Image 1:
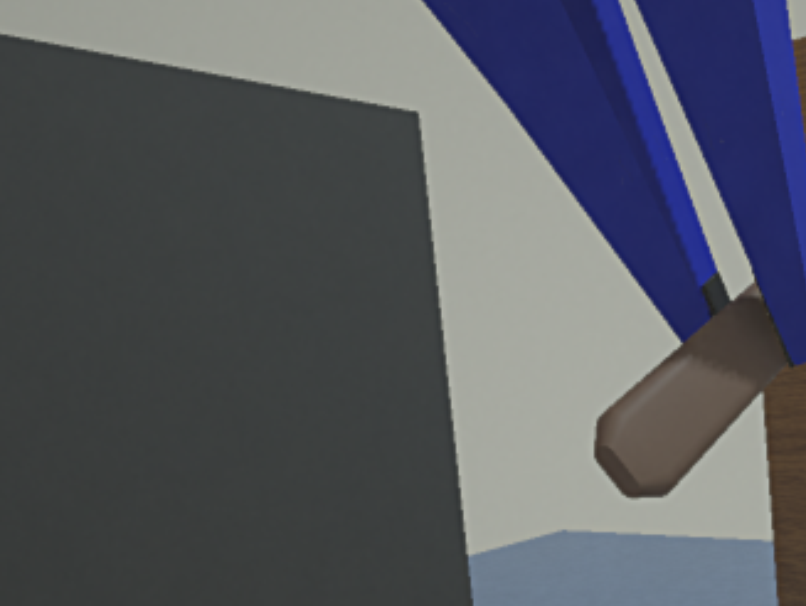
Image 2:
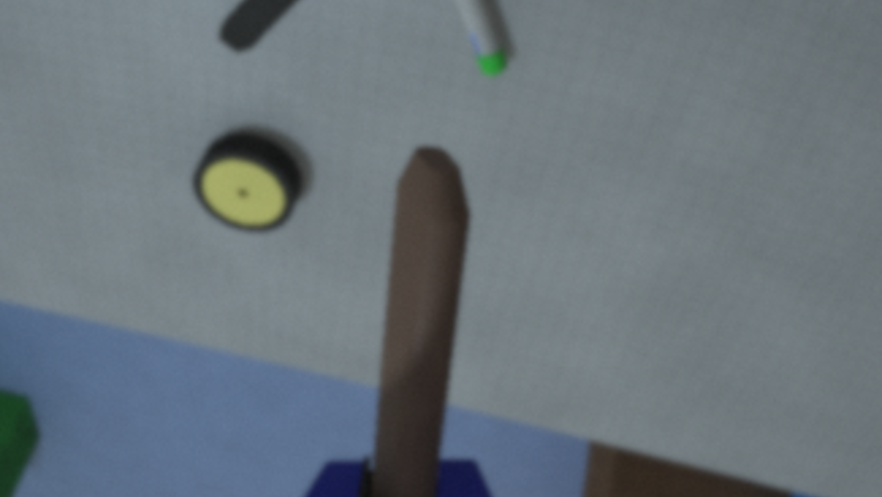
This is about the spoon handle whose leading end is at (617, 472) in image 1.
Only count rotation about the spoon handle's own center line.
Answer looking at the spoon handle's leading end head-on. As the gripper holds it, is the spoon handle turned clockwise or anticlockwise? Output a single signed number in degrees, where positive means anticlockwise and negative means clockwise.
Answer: 17.3
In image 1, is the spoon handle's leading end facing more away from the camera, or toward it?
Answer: toward
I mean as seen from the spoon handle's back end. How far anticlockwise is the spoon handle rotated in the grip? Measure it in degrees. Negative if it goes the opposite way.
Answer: -17.3
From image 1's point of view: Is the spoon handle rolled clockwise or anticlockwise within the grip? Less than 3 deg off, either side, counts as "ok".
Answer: anticlockwise
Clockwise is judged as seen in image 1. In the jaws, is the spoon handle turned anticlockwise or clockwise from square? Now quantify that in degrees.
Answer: anticlockwise, 17.3 deg
